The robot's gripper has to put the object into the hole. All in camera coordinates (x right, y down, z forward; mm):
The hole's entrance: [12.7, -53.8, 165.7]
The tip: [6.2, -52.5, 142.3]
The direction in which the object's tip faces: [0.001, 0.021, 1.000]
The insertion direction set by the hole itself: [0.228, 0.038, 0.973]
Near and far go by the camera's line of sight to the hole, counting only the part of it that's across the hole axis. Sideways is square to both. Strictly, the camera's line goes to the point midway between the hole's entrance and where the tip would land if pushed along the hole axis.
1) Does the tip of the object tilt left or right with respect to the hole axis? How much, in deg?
left, 12°
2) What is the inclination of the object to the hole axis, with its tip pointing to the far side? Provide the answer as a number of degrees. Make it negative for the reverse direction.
6
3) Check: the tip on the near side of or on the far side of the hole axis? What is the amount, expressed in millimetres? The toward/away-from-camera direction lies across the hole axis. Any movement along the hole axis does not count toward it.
near side, 2 mm
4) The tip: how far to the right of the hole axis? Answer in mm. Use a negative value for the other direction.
-2
